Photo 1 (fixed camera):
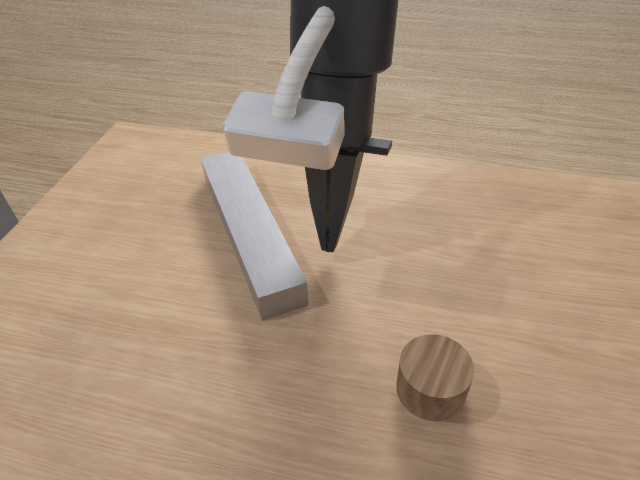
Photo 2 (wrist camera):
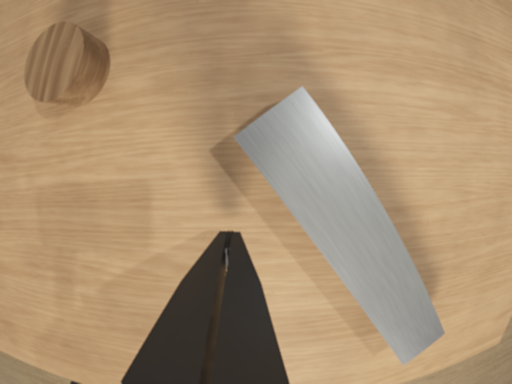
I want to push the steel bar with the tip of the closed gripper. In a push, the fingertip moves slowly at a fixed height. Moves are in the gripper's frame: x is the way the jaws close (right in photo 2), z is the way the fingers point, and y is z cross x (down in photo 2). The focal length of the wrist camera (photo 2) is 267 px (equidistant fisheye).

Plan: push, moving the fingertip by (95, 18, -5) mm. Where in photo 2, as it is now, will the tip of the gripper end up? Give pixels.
(381, 264)

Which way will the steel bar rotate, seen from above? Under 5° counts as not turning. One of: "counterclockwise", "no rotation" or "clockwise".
no rotation
